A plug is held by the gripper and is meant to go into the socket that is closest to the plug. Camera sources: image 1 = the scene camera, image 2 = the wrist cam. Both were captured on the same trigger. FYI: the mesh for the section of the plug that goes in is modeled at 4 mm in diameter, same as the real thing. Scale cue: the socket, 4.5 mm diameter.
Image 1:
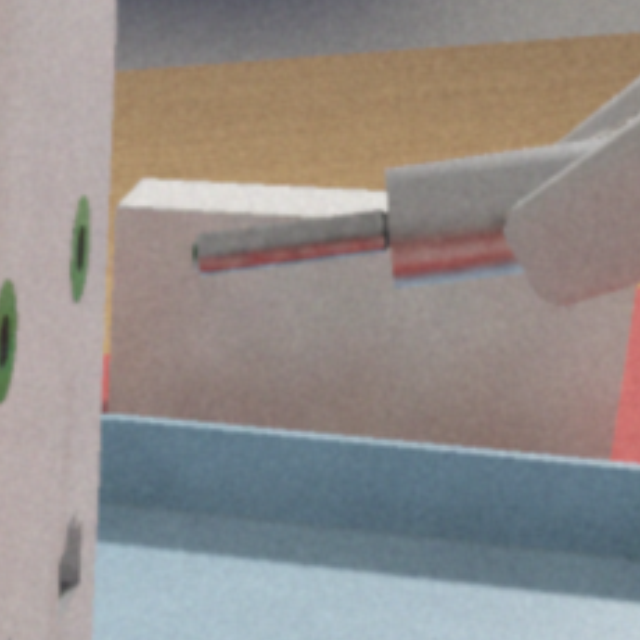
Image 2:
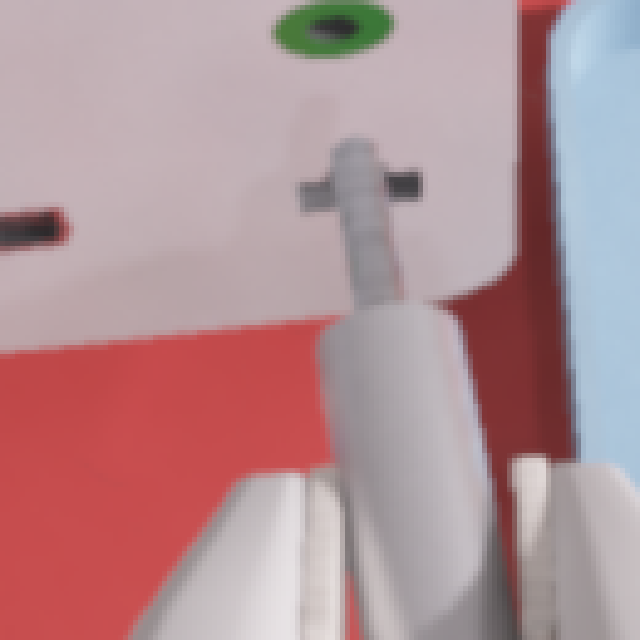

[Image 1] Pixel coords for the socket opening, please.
(80, 249)
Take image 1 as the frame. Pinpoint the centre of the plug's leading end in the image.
(193, 255)
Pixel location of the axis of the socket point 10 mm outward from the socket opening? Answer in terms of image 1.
(185, 255)
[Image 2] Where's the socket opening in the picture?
(333, 28)
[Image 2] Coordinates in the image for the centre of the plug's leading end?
(352, 146)
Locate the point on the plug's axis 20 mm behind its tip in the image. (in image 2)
(390, 364)
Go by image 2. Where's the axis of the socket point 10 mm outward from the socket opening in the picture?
(344, 139)
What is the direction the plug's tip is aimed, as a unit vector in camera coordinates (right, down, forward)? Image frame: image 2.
[-0.19, -0.79, 0.58]
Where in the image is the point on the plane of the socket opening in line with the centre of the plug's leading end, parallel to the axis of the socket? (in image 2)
(340, 29)
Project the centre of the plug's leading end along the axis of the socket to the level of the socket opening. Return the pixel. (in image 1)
(81, 249)
